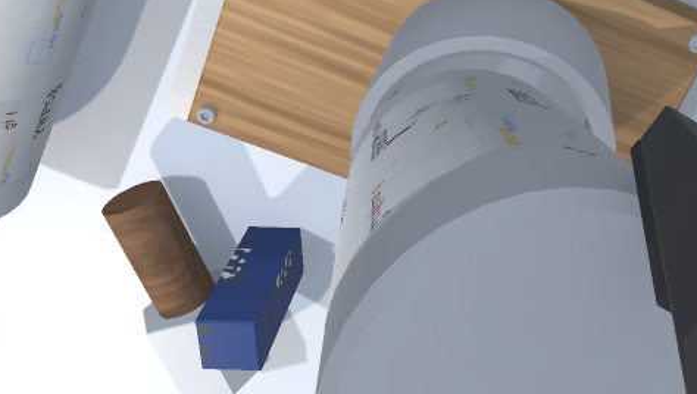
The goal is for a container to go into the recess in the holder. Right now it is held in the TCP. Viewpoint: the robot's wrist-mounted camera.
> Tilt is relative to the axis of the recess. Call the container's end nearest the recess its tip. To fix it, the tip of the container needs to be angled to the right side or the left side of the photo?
It needs to be angled to the right side.
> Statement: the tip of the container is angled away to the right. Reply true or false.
false
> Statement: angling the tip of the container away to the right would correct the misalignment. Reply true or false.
true
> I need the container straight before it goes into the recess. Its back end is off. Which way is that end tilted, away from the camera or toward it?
Toward the camera.
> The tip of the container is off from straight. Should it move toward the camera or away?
toward
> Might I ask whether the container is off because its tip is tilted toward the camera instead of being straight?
No
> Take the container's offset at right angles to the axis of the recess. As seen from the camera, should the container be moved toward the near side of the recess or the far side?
far
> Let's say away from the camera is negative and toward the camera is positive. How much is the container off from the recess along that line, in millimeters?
+1.7 mm
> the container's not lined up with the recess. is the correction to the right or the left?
to the right
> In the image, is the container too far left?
Yes
